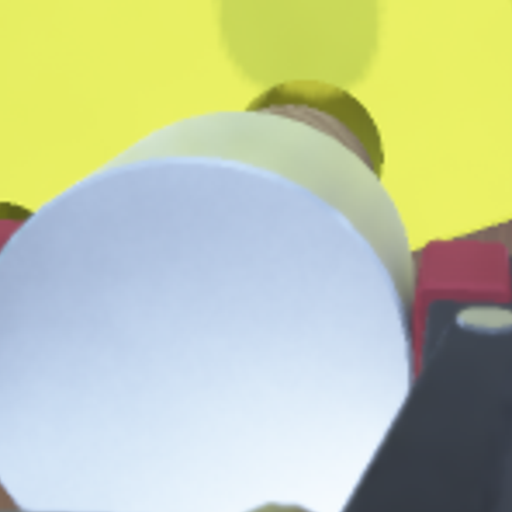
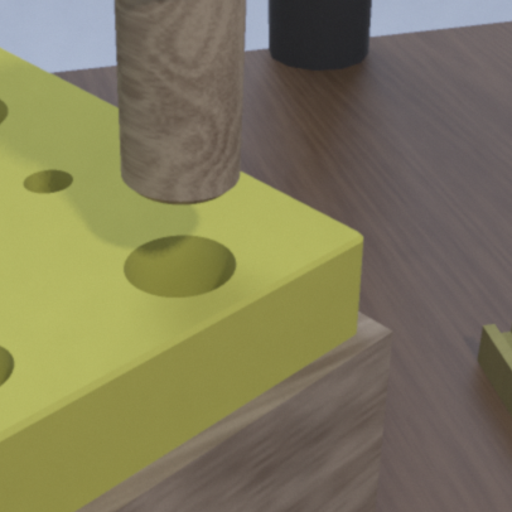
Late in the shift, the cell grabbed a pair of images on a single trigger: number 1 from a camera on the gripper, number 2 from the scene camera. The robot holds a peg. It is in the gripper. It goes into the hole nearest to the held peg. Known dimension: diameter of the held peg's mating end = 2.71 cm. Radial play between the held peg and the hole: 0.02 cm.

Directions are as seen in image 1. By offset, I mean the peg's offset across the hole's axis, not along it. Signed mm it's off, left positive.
-1.1 mm
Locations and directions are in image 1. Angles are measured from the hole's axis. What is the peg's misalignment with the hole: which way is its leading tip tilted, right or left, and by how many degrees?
Left, 3.1 degrees
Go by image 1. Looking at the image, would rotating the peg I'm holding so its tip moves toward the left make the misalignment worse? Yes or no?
Yes
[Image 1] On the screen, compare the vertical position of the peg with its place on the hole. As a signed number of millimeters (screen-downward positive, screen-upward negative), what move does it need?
-1.0 mm
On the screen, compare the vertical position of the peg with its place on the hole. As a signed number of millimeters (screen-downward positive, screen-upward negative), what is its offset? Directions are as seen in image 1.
+1.0 mm
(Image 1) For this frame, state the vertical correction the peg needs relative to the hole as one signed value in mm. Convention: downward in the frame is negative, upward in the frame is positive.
+1.0 mm
